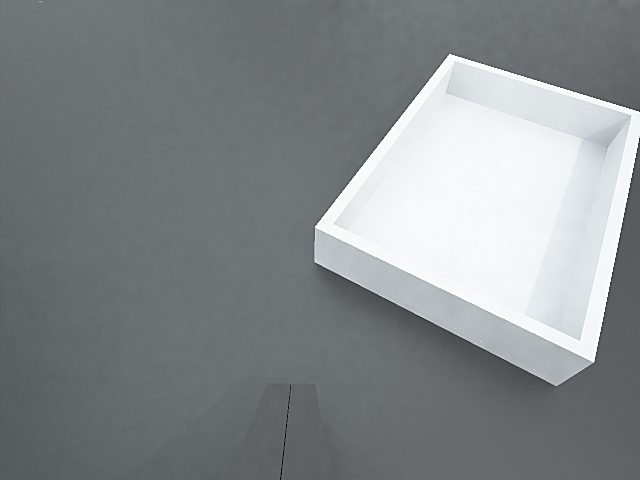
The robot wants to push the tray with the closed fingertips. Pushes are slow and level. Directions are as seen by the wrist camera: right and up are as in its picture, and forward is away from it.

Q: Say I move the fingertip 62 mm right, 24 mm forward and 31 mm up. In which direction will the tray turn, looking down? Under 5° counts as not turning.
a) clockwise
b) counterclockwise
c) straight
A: b
